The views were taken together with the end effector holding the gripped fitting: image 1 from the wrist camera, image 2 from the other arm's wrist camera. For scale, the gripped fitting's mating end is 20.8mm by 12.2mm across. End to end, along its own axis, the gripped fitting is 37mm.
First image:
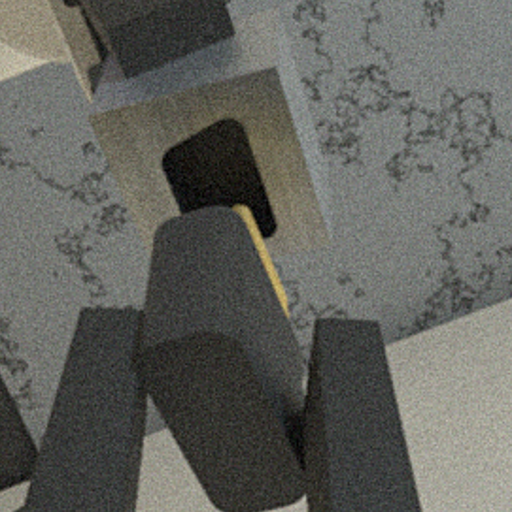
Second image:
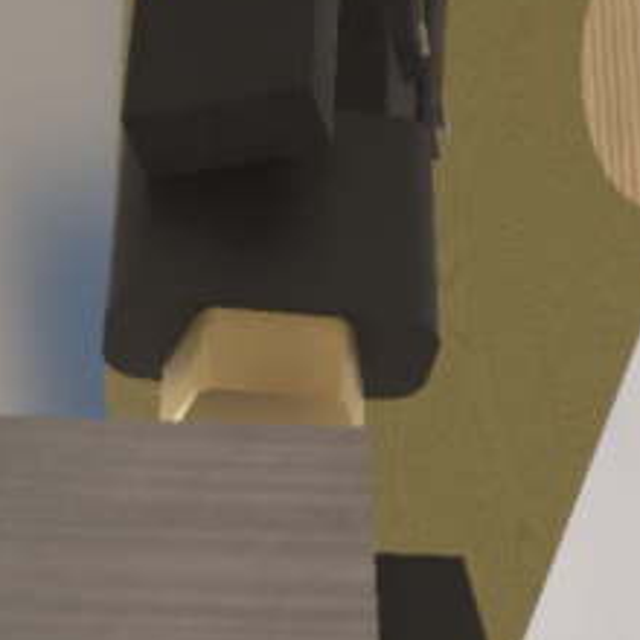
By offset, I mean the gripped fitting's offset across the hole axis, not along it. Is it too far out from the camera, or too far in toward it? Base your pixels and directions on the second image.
Too far out from the camera, 0.8 mm.

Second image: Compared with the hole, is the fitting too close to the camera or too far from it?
Too far

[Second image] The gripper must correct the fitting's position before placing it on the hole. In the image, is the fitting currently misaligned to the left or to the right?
To the right

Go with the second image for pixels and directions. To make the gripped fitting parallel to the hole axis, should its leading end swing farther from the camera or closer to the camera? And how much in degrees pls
1 deg farther

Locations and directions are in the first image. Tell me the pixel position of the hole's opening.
(217, 187)

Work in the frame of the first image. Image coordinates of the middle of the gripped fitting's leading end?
(232, 262)

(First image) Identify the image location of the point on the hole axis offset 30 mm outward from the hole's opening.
(203, 299)

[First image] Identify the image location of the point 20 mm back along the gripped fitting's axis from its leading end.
(229, 346)

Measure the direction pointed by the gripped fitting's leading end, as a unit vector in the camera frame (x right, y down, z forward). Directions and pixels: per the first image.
[-0.01, -0.61, 0.79]

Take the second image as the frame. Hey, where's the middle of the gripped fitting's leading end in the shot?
(266, 427)

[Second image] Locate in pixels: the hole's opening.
(180, 509)

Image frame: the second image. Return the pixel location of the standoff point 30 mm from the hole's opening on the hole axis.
(185, 259)

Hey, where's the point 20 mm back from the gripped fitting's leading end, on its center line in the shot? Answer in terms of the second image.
(271, 268)

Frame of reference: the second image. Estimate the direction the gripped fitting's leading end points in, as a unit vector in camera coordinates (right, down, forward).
[-0.05, 0.85, -0.52]

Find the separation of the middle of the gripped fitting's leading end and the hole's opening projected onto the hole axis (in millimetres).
9.8

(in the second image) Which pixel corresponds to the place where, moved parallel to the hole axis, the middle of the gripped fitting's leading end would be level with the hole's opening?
(268, 514)

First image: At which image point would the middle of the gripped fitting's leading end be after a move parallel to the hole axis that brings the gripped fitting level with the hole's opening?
(235, 229)

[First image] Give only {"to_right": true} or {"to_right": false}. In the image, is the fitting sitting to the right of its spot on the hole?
{"to_right": true}
